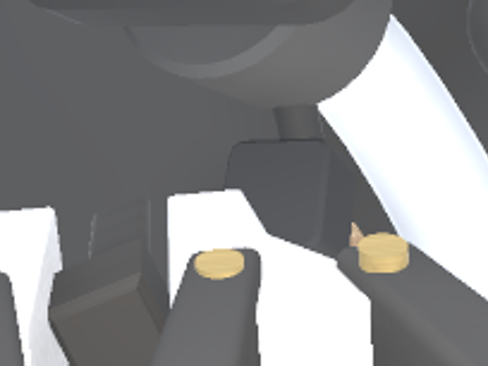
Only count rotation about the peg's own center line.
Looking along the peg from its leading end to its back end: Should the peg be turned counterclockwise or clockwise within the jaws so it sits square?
Counterclockwise

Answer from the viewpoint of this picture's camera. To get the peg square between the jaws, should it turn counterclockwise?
No

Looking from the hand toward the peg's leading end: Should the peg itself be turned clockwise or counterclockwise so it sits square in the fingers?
Clockwise

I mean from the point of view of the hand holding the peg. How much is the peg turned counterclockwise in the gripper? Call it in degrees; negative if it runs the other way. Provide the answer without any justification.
18

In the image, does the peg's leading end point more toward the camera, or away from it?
Away
